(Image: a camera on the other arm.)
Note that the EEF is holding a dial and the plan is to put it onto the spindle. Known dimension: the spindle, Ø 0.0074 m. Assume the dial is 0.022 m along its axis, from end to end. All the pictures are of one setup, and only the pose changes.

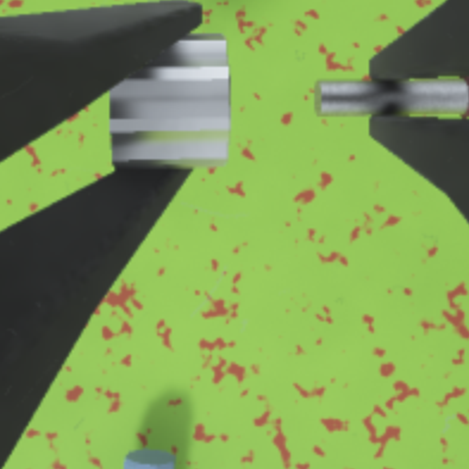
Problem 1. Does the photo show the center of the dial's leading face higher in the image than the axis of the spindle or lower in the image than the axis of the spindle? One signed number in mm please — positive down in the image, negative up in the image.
0.0

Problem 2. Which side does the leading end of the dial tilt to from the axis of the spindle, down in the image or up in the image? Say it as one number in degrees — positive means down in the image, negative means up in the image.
0

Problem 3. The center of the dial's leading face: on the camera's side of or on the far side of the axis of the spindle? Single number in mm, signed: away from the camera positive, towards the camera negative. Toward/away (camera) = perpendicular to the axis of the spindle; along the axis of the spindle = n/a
0.0

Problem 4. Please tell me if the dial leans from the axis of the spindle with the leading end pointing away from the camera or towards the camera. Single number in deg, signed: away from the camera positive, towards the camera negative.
0
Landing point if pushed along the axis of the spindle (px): (317, 98)
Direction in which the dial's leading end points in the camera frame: [0.99, -0.01, 0.13]

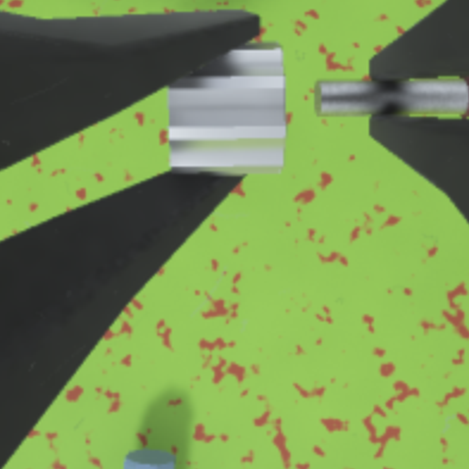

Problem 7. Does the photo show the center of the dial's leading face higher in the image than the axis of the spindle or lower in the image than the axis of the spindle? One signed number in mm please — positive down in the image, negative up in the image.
1.7

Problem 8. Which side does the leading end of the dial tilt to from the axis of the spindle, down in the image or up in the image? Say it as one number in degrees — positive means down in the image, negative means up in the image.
0

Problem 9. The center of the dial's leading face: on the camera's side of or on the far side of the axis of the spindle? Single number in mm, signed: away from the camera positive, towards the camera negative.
0.7

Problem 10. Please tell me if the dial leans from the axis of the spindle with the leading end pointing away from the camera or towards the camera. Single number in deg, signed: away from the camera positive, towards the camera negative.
-5
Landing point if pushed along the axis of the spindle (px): (317, 106)
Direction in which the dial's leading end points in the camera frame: [1.00, -0.01, 0.04]

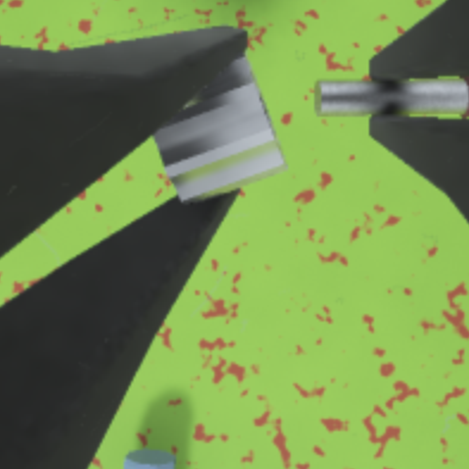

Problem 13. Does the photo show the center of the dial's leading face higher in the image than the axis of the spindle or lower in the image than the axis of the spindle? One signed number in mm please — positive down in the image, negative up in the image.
1.9

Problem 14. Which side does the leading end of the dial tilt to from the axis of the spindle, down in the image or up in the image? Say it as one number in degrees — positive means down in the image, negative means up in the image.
-19

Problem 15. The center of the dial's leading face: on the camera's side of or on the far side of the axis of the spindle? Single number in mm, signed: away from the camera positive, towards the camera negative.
3.2

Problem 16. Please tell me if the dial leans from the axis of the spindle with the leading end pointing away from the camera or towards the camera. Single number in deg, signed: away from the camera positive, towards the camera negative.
-10
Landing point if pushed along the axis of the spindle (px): (314, 108)
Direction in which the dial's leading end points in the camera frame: [0.94, -0.35, -0.04]

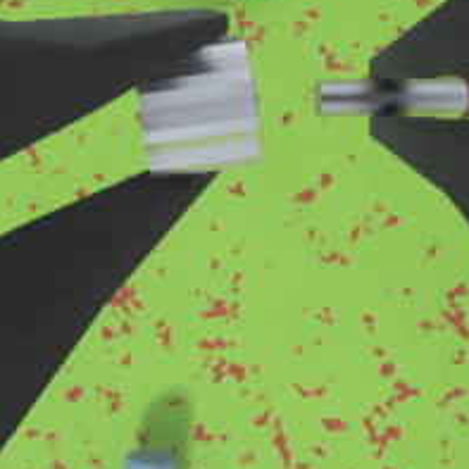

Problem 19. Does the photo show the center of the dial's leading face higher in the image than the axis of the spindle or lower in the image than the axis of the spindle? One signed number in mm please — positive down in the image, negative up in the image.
-0.1

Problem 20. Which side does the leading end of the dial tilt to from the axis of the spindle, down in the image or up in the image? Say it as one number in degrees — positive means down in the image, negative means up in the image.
-7

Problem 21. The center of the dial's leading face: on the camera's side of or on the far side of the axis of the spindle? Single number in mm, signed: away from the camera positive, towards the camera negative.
2.4

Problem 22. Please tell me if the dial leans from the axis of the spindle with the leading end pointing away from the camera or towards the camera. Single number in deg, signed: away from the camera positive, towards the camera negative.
-3
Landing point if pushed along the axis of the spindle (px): (315, 98)
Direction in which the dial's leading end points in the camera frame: [0.99, -0.14, 0.08]

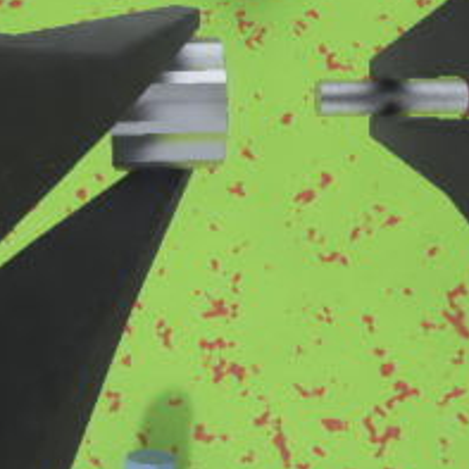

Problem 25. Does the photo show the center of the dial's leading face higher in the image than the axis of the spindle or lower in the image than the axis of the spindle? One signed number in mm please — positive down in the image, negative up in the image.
0.5

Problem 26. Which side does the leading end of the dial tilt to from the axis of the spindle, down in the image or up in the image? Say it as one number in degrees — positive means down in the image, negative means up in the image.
0

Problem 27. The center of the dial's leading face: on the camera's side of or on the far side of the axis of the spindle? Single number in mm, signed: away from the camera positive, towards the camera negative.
3.7

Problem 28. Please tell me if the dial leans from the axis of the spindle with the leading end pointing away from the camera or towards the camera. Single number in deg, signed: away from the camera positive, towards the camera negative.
1
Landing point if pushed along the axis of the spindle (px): (313, 100)
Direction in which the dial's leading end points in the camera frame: [0.99, -0.02, 0.14]

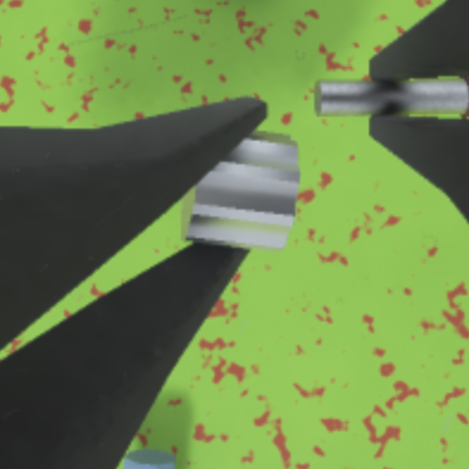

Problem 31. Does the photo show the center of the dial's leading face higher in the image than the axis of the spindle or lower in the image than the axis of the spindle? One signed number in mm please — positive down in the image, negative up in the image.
20.1

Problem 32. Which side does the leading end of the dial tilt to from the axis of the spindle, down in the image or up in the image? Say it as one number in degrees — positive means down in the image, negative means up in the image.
9

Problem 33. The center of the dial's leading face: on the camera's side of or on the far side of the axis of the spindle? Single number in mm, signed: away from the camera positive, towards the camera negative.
20.6

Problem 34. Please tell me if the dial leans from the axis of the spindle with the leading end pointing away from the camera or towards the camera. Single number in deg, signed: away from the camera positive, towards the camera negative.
3
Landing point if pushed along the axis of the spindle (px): (299, 193)
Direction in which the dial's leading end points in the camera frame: [0.98, 0.15, 0.16]

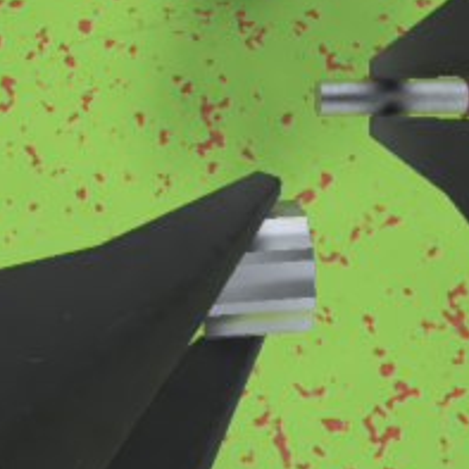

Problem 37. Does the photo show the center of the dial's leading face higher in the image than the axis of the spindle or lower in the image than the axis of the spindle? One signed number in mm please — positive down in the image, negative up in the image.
33.5

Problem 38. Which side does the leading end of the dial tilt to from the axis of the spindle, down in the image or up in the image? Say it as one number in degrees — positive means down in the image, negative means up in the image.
-2

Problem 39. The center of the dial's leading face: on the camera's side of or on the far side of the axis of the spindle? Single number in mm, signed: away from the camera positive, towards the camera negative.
9.3

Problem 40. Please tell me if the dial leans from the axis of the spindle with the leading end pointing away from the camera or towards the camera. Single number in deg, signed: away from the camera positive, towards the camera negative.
-1
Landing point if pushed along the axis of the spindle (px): (314, 263)
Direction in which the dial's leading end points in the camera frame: [0.99, -0.04, 0.11]

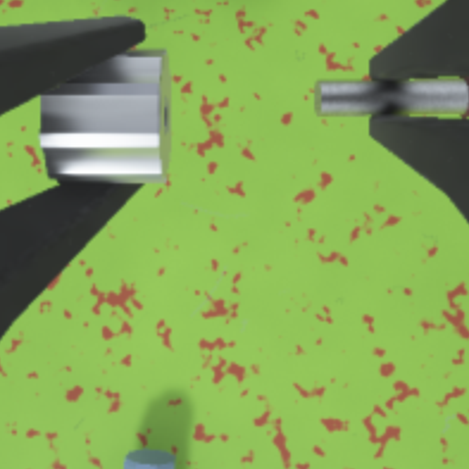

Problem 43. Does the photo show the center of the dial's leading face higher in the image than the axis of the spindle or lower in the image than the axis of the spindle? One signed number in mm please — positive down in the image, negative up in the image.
3.0

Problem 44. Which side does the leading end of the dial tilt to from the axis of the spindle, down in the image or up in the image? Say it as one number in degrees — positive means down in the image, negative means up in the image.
1

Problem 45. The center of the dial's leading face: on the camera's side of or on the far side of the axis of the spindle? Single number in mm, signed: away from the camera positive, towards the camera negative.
1.9

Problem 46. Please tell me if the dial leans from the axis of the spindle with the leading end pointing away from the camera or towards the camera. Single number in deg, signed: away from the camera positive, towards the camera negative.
-6
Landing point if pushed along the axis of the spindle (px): (315, 113)
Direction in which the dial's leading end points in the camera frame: [1.00, 0.00, 0.02]
